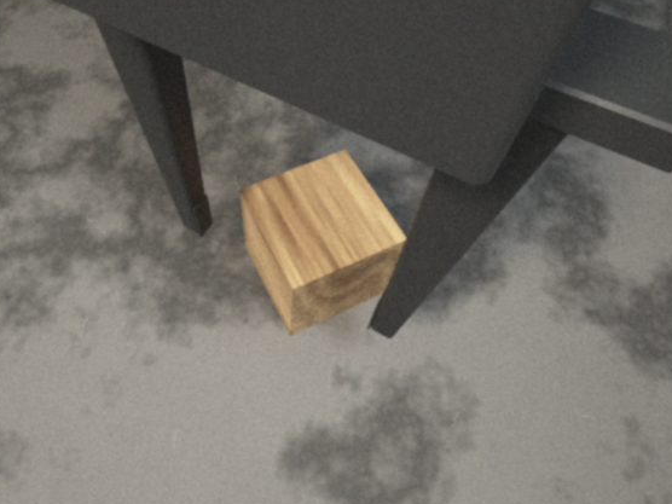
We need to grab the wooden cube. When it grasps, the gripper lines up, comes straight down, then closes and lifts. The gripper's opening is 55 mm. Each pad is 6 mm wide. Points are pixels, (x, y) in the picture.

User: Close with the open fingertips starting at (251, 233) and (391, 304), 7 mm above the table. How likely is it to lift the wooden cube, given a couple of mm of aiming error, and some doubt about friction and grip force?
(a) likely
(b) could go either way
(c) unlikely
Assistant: b
